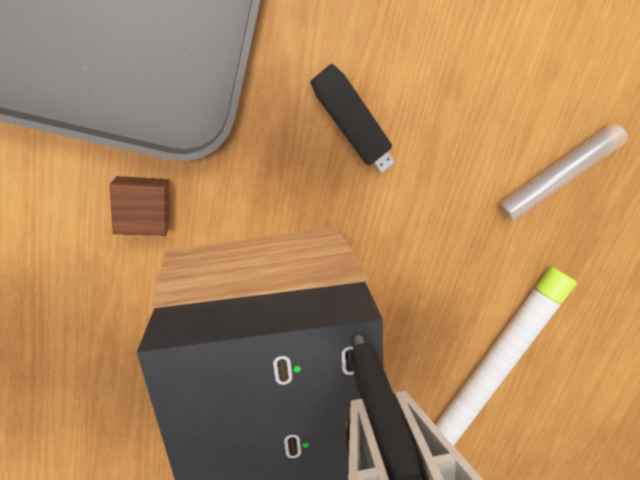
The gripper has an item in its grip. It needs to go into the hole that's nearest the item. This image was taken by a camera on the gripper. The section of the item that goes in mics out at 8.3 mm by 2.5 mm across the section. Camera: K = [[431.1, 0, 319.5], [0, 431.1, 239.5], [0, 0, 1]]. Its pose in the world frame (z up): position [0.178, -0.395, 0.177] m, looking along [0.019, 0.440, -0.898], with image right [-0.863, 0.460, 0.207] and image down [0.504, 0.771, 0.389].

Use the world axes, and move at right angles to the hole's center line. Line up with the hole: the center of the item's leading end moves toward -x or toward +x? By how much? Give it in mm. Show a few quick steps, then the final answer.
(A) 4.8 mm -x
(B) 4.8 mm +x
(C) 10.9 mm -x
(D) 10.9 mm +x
Move to the right ≈ -3.9 mm, along [-0.98, 0.21, 0.08]
Move away from the viewer ≈ 4.7 mm, along [0.21, 0.98, 0.02]
x: -3.9 × -0.98 + 4.7 × 0.21 = 4.8 mm
Answer: B
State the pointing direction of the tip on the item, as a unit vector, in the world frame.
[-0.07, 0.03, -1.00]
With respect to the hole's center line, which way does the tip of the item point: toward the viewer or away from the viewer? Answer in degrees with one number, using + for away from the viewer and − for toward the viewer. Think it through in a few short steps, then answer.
If it were straight, the item would be seen about 39° from end-on
It's seen about 39° from end-on
Its tail end leans 39 - 39 = 0°
Answer: 0
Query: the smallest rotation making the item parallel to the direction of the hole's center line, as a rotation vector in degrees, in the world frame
[0, 0, 0]
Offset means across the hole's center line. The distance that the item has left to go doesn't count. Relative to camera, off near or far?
Near
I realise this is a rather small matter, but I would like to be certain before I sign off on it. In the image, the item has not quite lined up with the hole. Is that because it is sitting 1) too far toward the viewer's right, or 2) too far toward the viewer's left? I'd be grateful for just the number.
1
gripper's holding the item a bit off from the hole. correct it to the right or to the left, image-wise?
to the left
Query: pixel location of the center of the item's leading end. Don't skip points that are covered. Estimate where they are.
(358, 345)
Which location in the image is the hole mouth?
(350, 360)
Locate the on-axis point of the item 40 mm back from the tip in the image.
(397, 457)
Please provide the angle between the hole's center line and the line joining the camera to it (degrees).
41°
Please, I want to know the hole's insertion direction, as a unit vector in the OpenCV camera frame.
[-0.13, -0.40, 0.91]
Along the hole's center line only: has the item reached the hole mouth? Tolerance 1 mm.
yes
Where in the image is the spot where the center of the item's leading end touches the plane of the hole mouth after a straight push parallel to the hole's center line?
(358, 345)
